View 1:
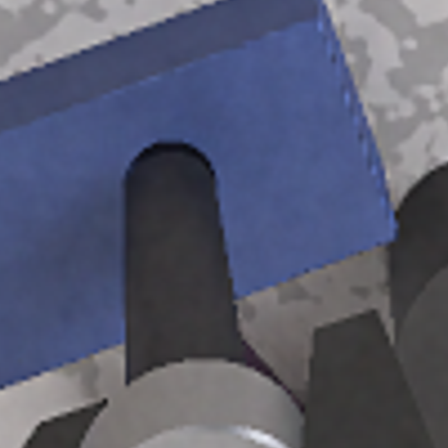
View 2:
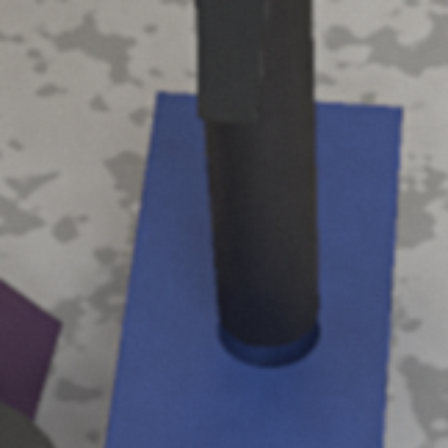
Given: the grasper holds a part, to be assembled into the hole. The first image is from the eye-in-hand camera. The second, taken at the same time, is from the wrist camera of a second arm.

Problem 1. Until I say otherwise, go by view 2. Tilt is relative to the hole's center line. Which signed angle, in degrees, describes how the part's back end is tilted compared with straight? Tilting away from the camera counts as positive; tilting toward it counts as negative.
-5°

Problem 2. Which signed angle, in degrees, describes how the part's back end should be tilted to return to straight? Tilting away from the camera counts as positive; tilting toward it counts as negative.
+5°

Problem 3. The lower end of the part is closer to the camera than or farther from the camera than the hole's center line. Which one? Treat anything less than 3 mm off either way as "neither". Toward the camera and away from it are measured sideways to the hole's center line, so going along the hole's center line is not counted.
neither

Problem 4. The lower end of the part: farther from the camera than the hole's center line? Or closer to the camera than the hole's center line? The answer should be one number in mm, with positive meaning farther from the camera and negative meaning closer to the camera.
0
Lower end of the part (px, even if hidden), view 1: (169, 194)
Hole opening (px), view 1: (170, 187)
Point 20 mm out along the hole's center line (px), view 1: (160, 245)
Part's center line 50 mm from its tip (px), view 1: (186, 378)
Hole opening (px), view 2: (268, 329)
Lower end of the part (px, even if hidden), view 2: (268, 314)
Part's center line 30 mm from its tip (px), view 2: (260, 145)
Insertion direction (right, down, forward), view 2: [-0.01, 0.62, 0.78]
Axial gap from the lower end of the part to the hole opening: 3 mm
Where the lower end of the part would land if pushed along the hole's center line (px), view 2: (268, 330)
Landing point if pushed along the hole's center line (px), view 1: (170, 187)
